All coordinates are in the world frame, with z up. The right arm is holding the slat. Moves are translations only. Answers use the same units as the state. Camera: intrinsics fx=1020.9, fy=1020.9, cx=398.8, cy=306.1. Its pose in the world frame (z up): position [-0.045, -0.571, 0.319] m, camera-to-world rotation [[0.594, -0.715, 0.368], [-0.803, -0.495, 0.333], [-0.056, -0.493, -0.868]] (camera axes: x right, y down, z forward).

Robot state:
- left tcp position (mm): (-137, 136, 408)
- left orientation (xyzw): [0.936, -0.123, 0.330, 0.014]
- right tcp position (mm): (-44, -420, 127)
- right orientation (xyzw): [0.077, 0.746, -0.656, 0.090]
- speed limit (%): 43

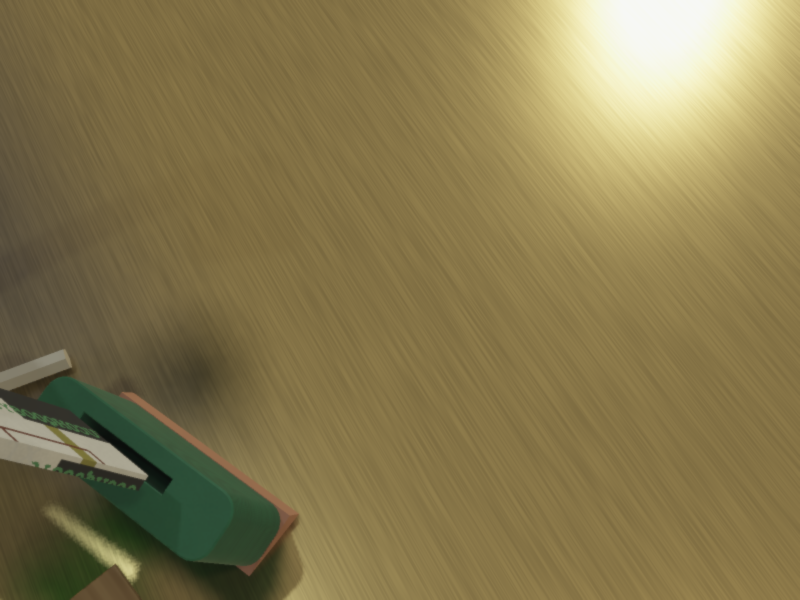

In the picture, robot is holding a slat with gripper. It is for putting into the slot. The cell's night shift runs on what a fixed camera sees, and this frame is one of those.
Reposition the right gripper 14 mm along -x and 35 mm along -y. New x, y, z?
(-58, -455, 127)
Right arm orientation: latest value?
[0.077, 0.746, -0.656, 0.090]
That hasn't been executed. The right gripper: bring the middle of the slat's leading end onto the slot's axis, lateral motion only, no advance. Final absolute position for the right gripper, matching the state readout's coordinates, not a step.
(-44, -418, 127)
